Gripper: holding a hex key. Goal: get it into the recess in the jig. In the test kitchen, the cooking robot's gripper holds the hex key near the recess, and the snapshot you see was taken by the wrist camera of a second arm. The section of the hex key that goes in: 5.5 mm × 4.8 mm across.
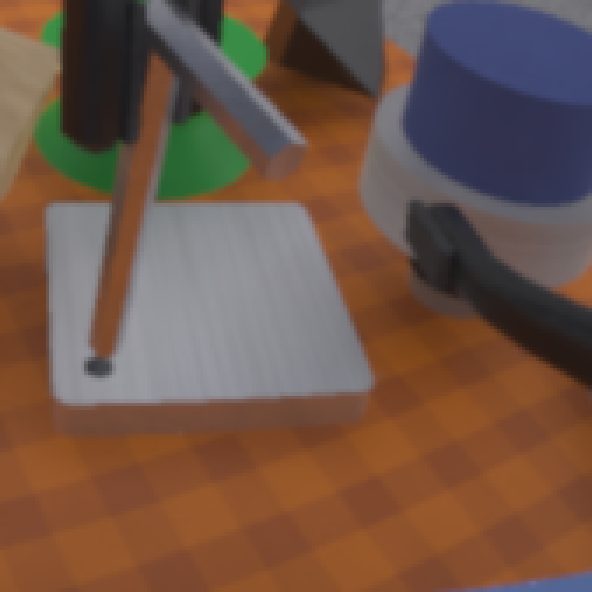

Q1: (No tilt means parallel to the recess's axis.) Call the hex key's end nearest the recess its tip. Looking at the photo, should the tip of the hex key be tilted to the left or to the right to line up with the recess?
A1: To the right.
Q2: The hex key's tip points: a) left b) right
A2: a
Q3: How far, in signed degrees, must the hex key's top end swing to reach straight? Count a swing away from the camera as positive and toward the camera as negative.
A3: +11°
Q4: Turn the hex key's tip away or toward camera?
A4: toward
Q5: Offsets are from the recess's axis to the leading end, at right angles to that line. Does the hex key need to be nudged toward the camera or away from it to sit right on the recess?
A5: Away from it
